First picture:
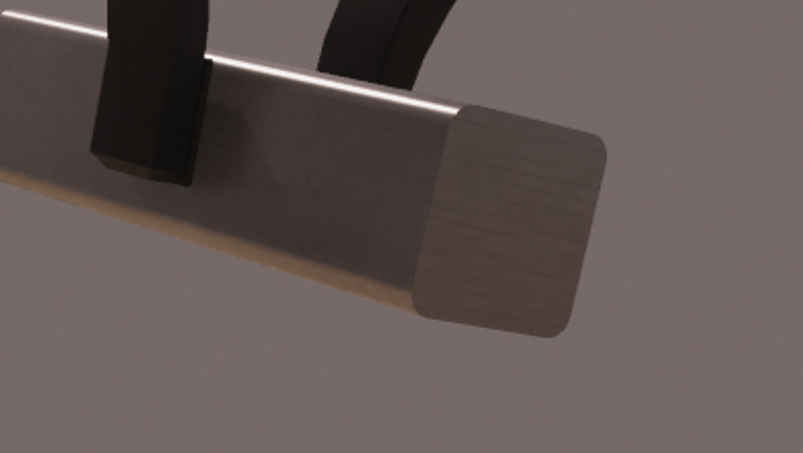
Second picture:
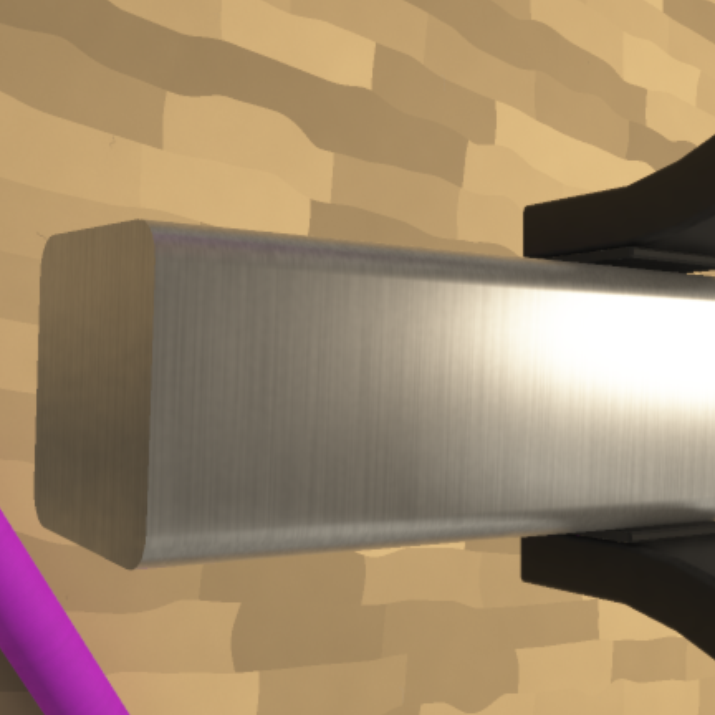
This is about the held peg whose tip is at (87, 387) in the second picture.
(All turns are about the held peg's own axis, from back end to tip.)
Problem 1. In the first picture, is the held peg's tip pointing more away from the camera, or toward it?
toward

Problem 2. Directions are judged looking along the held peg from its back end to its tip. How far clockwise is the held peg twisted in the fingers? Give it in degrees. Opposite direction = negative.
-3.0
